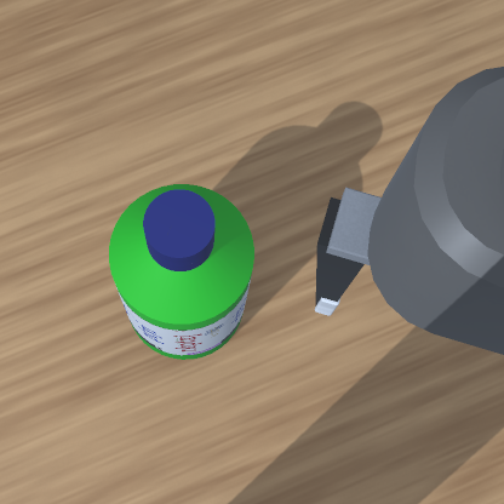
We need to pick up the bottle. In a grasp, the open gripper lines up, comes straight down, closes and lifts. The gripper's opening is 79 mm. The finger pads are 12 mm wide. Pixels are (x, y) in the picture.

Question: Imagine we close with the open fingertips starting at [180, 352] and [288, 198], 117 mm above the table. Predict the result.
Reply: The fingers miss it, and close on air.
